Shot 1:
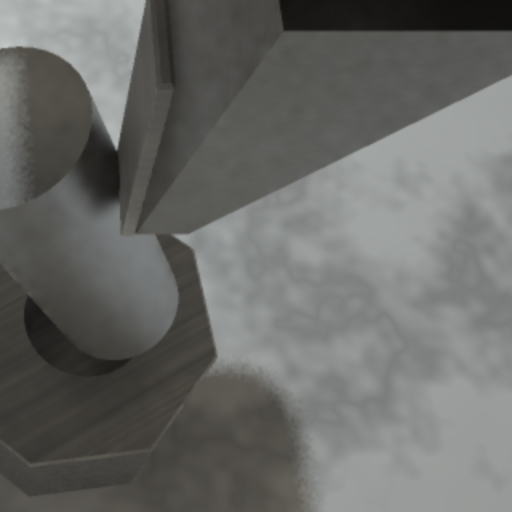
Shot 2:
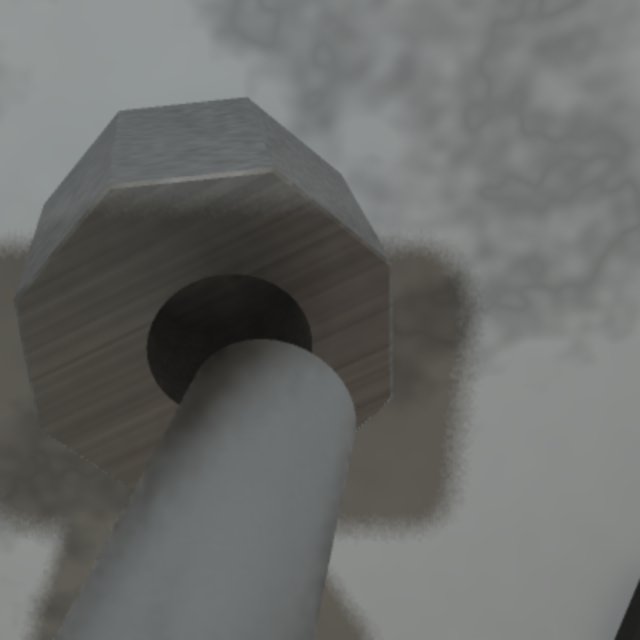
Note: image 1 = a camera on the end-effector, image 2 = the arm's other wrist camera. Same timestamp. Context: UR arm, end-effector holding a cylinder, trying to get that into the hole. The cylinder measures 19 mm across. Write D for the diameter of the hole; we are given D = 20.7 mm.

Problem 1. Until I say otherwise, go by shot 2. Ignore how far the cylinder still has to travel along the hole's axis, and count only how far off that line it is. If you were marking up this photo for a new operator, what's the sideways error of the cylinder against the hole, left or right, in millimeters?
Right, 3 mm
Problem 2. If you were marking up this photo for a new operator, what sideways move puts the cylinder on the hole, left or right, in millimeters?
Left, 3 mm
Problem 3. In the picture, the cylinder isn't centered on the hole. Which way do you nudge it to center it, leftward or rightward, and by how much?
Leftward, 3 mm
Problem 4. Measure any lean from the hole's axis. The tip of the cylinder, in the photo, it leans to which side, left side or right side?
right
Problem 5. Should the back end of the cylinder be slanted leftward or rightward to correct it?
It should be slanted rightward.
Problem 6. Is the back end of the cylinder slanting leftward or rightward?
It slants leftward.
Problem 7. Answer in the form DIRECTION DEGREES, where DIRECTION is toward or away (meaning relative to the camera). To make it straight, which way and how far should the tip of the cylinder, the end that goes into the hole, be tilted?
toward 4
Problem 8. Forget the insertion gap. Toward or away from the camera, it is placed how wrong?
Too far away from the camera
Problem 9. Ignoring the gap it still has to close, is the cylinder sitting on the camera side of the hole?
No
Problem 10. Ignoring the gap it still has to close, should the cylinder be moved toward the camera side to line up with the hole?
Yes
